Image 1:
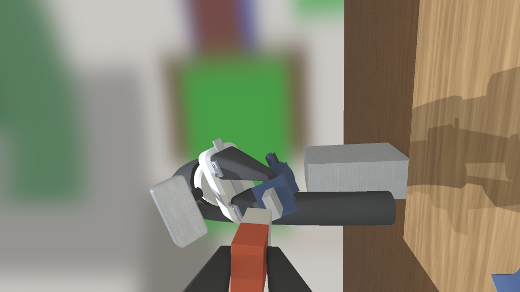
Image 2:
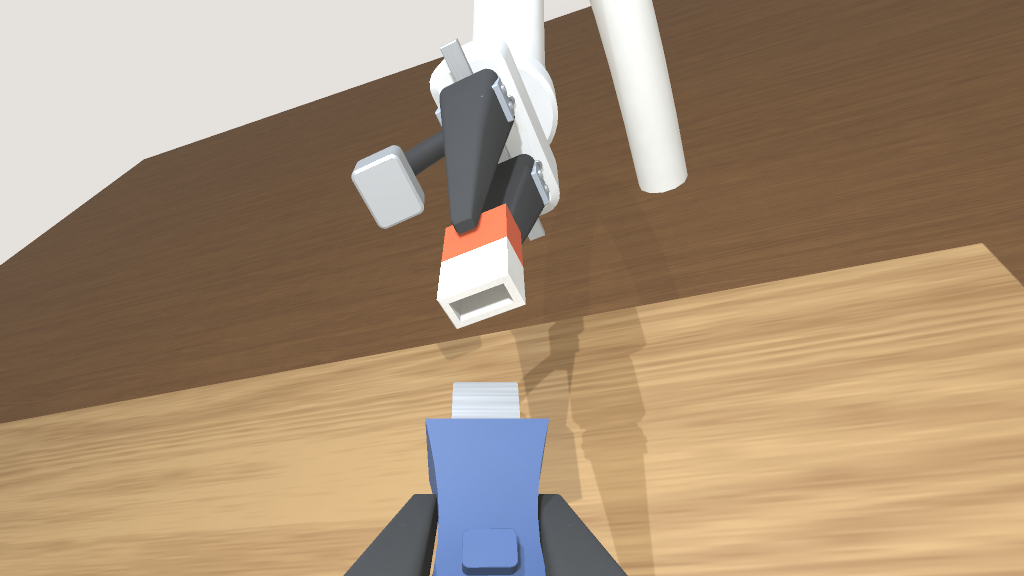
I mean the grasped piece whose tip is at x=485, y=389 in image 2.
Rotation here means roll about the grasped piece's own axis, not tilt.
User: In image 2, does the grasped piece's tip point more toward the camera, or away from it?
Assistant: Away

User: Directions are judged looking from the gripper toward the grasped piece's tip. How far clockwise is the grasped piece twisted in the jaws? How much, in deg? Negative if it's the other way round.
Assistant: 1

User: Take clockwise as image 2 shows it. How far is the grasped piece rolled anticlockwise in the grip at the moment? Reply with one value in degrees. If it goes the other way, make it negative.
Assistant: -1
